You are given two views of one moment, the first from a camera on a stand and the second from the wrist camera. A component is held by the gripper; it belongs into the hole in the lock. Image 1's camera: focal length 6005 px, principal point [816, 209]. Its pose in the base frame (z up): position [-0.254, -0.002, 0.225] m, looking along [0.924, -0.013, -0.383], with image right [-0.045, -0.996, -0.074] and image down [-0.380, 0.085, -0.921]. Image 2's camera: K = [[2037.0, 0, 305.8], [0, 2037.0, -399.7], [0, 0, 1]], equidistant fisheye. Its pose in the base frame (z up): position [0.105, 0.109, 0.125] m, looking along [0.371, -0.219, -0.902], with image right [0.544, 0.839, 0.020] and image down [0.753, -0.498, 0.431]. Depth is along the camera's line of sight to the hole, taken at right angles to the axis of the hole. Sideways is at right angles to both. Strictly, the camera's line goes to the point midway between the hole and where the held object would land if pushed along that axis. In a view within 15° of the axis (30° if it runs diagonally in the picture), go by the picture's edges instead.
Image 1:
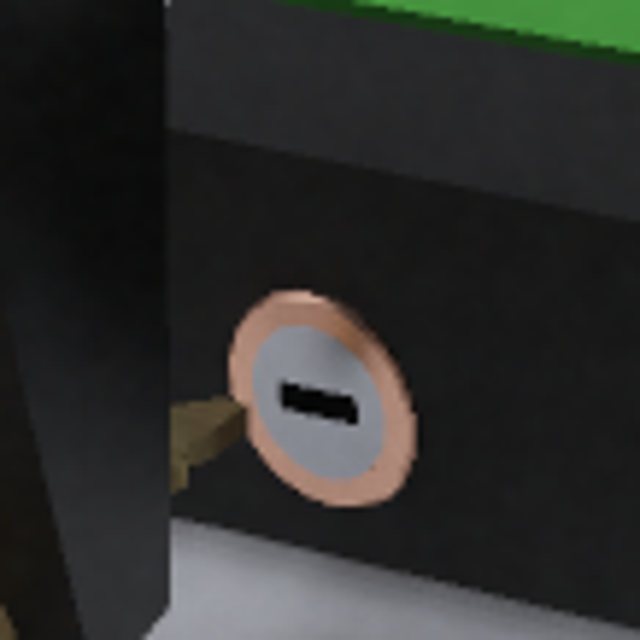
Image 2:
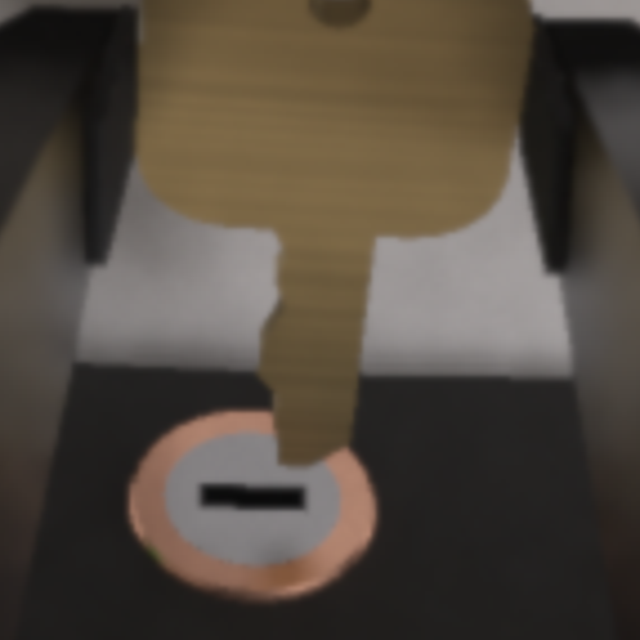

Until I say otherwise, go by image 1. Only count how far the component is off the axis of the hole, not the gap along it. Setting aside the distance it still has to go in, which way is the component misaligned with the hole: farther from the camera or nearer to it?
Farther
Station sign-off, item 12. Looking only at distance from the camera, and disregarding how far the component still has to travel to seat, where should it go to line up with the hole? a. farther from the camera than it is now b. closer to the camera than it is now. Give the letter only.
b
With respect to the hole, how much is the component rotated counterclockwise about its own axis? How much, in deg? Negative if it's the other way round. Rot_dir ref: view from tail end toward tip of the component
-2
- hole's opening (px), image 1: [318, 403]
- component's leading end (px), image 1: [237, 414]
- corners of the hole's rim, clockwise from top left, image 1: [277, 379], [356, 397], [359, 426], [281, 408]
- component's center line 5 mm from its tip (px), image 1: [199, 437]
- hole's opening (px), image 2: [252, 497]
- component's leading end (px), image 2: [293, 455]
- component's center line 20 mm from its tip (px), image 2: [311, 278]
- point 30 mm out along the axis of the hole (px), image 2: [274, 237]
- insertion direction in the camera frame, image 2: [-0.07, 0.90, 0.43]
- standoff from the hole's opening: 7 mm
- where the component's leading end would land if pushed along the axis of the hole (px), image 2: [287, 511]
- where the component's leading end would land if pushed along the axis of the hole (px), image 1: [291, 382]
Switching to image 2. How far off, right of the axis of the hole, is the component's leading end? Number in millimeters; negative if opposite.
3
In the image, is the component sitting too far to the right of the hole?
Yes
